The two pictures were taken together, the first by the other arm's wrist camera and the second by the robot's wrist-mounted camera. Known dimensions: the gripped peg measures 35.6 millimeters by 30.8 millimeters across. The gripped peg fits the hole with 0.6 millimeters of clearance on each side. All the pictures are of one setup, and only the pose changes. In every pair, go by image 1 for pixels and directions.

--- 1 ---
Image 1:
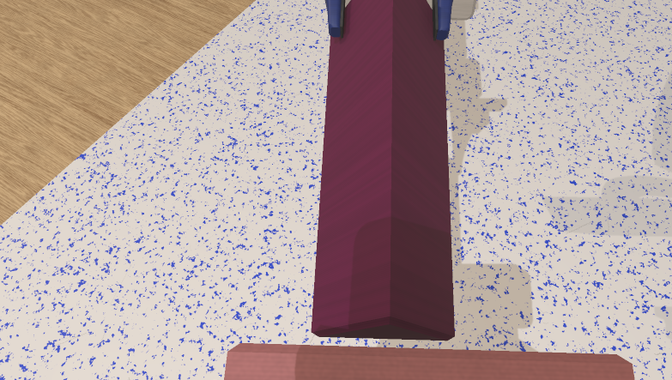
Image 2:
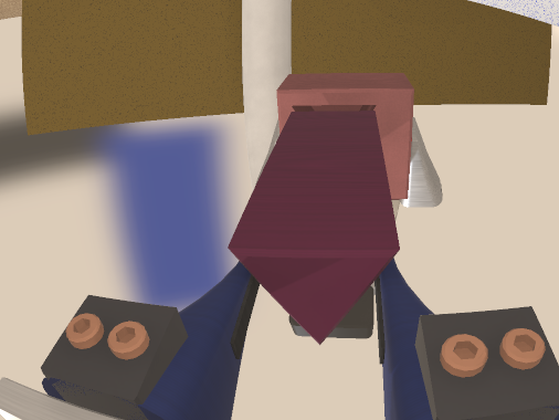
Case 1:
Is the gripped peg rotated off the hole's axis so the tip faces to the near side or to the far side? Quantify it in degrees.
0 degrees
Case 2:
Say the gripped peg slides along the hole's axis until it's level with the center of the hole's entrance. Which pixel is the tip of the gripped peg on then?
(384, 361)
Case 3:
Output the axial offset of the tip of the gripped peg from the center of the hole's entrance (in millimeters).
5.8

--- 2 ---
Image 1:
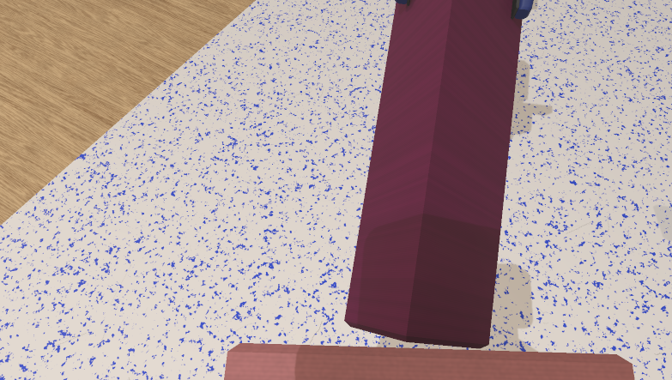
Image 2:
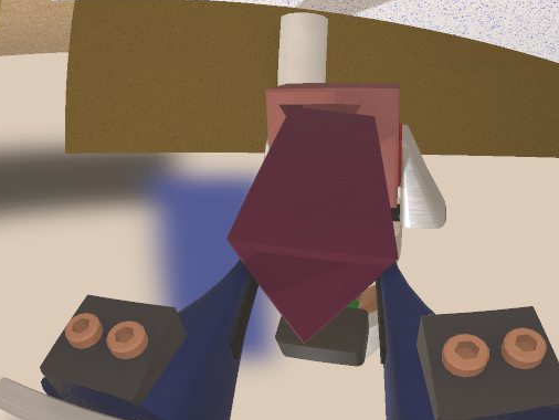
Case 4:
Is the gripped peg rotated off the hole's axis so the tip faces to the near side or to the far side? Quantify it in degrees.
8 degrees to the far side
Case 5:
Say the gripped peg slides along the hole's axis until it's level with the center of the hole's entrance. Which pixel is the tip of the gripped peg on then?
(411, 362)
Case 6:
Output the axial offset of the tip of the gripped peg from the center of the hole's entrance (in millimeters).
5.0

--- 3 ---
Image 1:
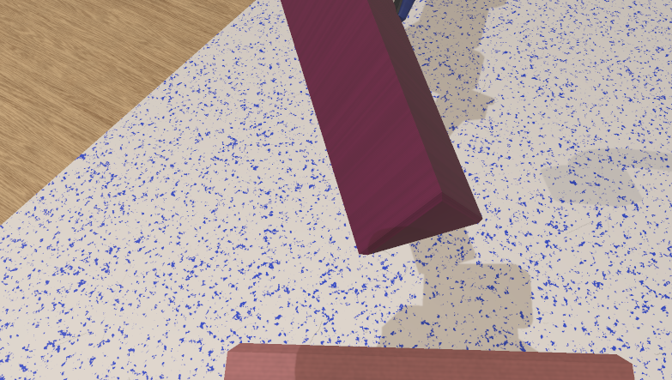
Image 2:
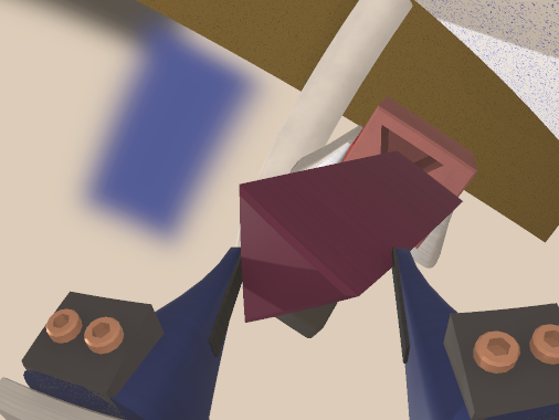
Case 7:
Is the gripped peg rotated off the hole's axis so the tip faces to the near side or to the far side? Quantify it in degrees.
2 degrees to the far side
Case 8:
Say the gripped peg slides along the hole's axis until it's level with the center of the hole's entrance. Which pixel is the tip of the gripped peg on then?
(431, 363)
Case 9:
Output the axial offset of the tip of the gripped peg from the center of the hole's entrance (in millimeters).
32.2

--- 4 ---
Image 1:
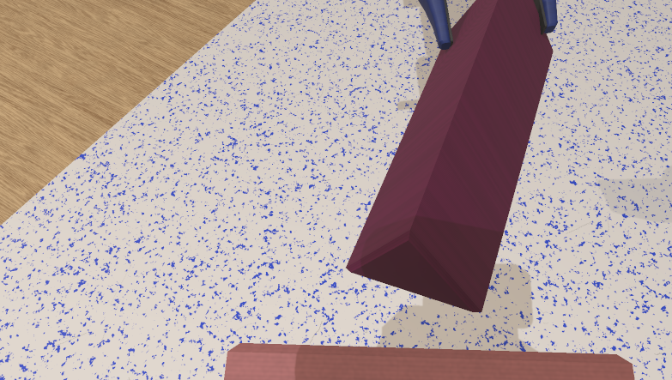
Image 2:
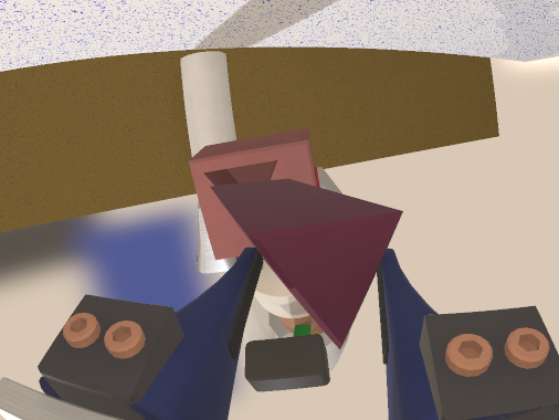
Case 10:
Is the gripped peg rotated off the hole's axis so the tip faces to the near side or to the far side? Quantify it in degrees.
10 degrees to the near side
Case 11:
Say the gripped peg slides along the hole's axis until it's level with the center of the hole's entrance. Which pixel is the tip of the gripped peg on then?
(409, 361)
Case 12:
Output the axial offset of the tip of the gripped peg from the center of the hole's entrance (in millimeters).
18.6
